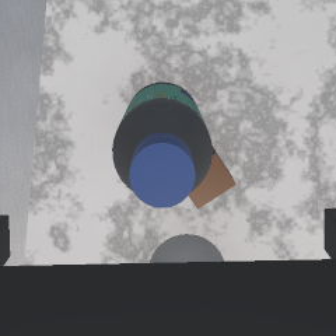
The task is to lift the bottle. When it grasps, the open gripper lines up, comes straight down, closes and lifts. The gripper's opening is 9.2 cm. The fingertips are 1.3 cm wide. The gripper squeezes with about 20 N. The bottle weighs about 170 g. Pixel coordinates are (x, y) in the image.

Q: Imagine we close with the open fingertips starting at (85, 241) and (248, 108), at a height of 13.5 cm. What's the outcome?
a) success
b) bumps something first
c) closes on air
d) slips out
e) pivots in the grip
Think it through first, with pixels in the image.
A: Way in: clear.
The fingers overlap it by 0.6 cm from their tips.
Width at the pads: 2.7 cm
Once gripped, the pads press on it head-on.
Weight: about 170 g
Center of mass: (162, 135), 0.3 cm horizontally from the middle of where it's gripped
The pads can hold that.
Answer: a
